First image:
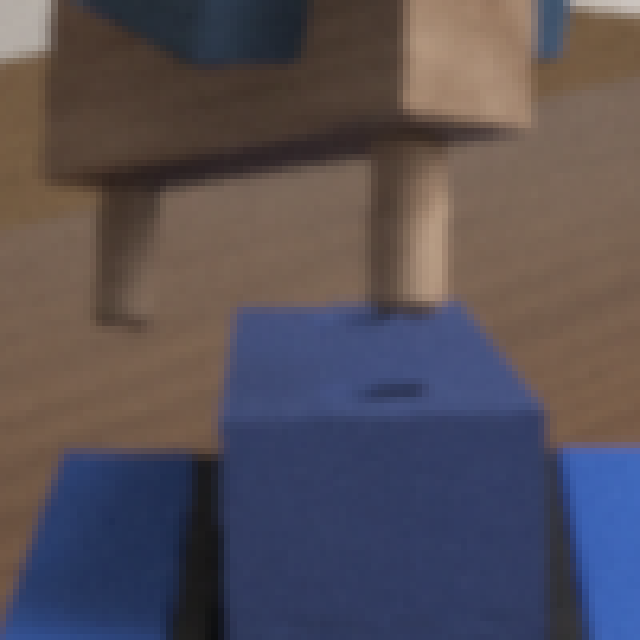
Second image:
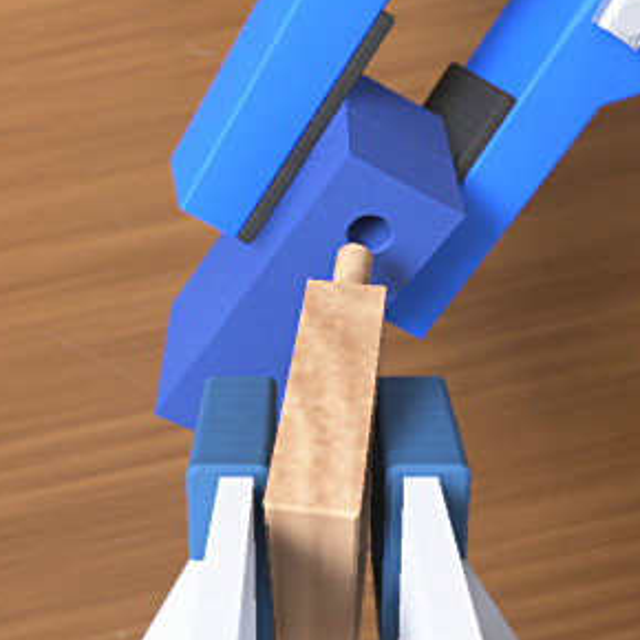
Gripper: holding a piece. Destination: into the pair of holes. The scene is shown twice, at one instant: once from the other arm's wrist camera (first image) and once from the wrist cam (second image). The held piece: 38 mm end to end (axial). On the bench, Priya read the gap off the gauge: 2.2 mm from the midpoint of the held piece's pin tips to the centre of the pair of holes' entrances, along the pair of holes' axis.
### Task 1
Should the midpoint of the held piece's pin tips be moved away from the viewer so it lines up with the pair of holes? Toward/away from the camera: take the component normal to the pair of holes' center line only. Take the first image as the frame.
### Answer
Yes

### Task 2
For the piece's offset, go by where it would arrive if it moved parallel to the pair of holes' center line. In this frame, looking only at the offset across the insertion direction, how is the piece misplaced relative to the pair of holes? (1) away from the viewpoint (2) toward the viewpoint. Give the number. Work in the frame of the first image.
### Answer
2

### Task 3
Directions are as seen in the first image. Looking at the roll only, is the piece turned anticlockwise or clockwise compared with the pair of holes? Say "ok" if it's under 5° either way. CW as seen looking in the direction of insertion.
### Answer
Anticlockwise

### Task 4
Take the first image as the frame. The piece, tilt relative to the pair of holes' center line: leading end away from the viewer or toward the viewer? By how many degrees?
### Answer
10° toward

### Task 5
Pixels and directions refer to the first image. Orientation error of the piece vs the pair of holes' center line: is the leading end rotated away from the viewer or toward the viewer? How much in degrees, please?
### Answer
10° toward

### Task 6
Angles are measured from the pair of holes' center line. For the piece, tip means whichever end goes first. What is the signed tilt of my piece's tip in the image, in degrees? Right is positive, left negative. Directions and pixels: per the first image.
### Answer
-4°

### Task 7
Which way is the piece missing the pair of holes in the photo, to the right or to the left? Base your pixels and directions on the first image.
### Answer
It's missing it to the left.

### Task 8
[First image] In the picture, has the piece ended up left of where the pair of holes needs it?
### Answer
Yes

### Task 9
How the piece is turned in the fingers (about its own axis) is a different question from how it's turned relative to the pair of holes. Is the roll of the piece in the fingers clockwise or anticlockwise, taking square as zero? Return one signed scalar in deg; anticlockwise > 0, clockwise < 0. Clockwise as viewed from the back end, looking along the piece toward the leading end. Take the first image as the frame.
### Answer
0

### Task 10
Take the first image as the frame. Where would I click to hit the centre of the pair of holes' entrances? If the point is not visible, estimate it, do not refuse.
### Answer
(362, 349)

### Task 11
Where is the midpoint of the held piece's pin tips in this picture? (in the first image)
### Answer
(248, 320)

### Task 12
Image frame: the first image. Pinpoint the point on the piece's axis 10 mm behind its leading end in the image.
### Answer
(254, 159)

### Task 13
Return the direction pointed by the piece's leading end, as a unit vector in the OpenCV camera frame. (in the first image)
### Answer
[-0.04, 1.00, -0.02]

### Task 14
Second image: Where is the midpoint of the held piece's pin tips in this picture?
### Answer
(352, 346)

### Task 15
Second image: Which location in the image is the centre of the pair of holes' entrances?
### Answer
(298, 322)

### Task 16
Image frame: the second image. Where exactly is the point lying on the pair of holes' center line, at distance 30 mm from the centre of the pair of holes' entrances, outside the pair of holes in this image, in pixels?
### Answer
(299, 509)

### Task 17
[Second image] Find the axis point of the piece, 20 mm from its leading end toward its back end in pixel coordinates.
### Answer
(333, 477)

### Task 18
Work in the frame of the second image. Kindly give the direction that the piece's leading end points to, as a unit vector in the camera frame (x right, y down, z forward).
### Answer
[0.14, -0.65, 0.75]

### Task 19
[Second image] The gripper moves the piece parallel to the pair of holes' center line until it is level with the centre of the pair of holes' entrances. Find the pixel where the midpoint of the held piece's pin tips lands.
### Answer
(351, 334)

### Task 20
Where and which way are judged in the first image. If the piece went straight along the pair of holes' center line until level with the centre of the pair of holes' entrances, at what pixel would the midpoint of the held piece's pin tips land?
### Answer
(249, 357)

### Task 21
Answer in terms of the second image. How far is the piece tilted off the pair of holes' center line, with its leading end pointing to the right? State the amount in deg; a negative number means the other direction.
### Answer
9
